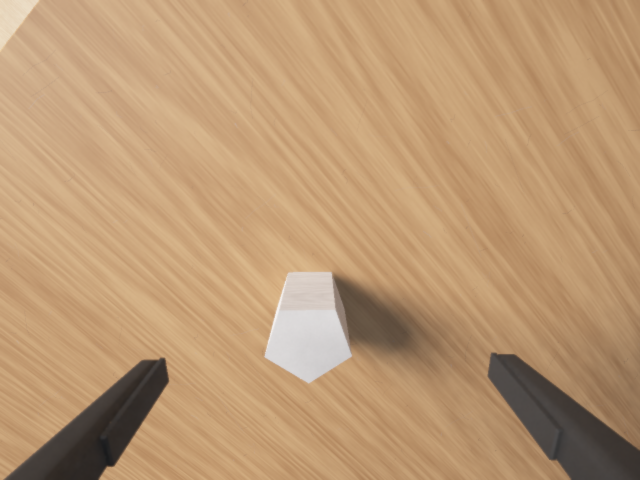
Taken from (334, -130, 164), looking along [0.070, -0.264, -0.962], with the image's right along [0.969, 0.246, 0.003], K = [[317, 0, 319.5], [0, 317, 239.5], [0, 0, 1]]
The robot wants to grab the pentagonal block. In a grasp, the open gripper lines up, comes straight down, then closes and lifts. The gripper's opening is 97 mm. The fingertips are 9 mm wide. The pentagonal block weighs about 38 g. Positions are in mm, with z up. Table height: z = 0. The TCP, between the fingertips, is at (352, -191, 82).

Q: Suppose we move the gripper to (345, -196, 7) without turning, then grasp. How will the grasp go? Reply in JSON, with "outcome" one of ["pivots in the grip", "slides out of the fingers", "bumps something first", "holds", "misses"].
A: {"outcome": "holds"}

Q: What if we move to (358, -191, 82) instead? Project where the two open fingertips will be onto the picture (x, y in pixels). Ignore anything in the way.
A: (190, 373) and (509, 368)

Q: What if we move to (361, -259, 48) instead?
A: (205, 445) and (413, 442)
